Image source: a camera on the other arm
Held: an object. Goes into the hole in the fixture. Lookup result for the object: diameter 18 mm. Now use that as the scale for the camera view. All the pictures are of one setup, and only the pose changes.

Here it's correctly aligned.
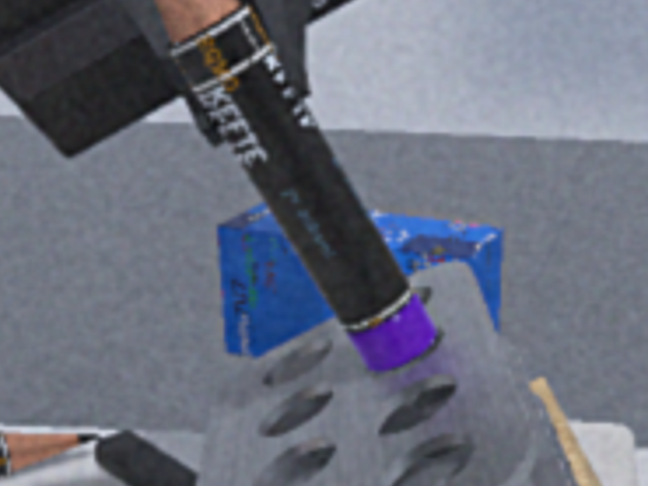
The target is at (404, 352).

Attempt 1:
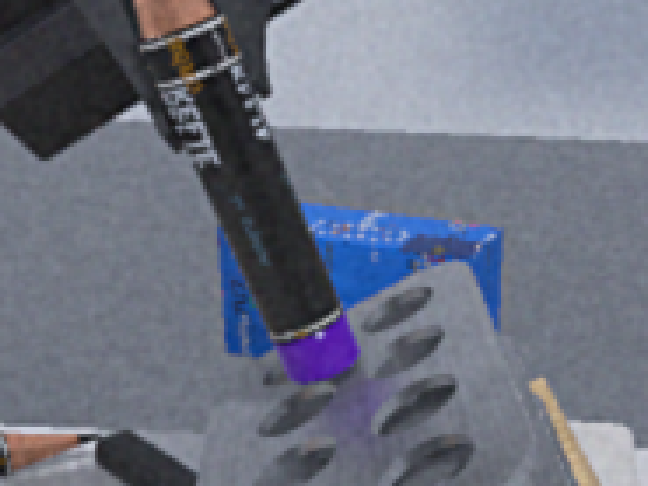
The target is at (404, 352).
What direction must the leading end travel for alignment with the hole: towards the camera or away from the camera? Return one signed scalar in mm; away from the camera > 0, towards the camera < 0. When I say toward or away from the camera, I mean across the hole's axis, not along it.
-11.4
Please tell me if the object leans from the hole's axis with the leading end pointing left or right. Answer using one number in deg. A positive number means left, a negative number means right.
9
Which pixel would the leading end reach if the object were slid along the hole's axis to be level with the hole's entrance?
(332, 376)

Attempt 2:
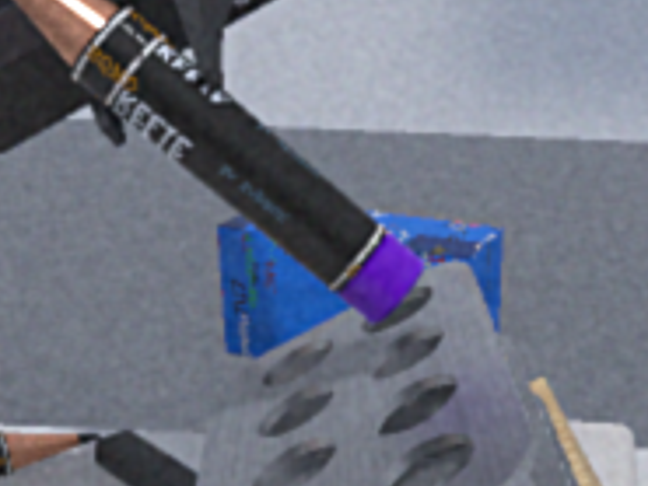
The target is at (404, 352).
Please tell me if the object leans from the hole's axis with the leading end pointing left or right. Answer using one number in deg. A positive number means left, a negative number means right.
-19
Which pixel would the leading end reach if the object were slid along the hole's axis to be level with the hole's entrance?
(427, 340)

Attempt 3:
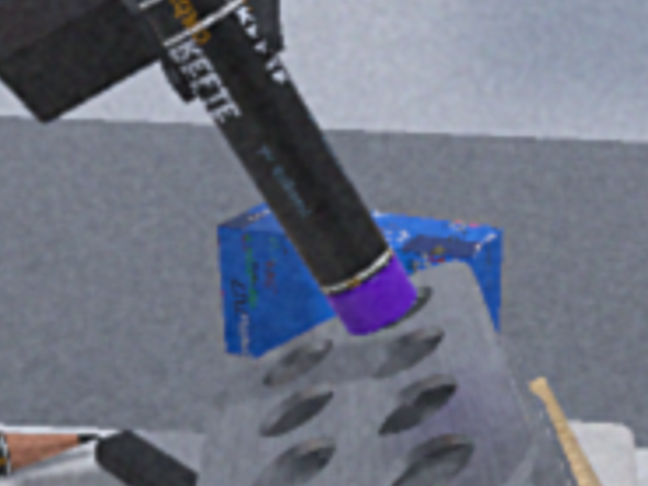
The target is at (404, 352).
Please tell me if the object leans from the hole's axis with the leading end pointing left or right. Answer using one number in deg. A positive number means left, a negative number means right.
0
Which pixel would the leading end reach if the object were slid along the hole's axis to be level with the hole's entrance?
(406, 351)

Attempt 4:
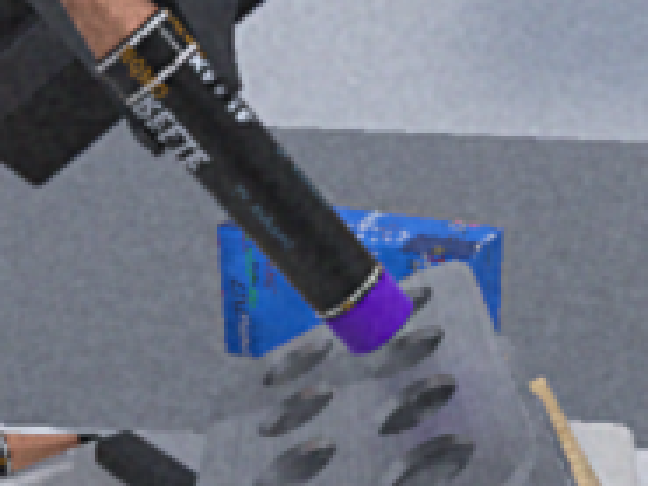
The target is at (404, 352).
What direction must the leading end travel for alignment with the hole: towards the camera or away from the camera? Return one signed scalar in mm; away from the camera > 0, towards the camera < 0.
-1.1
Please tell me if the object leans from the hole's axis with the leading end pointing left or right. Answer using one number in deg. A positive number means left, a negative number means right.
-9
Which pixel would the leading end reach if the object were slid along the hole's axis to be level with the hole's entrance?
(398, 353)

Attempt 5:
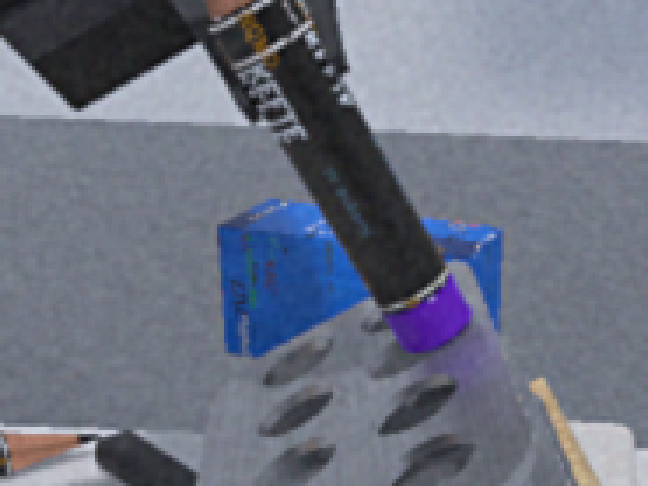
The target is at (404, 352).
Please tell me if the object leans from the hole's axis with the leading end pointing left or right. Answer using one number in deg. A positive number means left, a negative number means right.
0
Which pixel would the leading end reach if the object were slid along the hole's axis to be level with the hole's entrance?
(440, 334)
